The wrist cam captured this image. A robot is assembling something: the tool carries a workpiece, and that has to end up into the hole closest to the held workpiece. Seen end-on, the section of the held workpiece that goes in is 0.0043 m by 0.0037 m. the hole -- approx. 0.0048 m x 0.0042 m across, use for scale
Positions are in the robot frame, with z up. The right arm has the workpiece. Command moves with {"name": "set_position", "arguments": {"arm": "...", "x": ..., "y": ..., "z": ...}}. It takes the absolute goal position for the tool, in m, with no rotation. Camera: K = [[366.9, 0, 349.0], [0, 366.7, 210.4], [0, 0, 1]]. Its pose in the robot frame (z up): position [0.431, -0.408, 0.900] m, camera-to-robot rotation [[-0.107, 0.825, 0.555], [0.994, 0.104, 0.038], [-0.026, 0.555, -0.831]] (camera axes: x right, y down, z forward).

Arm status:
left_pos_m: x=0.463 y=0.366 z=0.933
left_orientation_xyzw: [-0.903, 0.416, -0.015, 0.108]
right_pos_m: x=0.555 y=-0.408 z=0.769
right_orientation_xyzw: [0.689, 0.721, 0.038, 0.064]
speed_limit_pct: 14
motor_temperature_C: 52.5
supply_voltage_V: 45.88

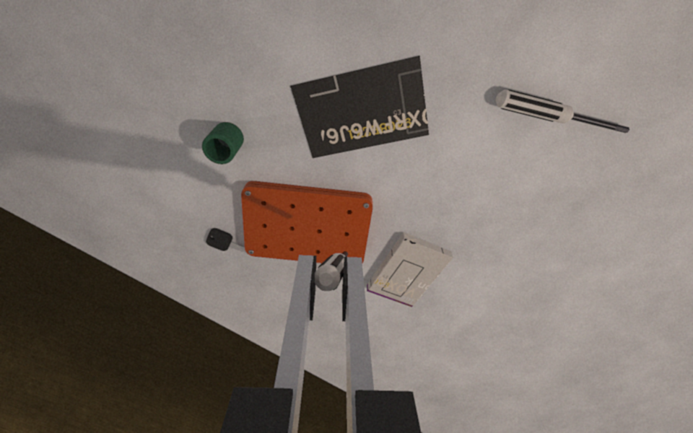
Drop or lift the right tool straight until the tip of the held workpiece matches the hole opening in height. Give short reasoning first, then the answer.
Now at x=0.555 y=-0.408 z=0.769
Move by x=0.000 y=0.000 z=-0.045
x: 0.555 + 0.000 = 0.555
y: -0.408 + 0.000 = -0.408
z: 0.769 - 0.045 = 0.724
Answer: {"name": "set_position", "arguments": {"arm": "right", "x": 0.555, "y": -0.408, "z": 0.724}}

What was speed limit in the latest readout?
14%
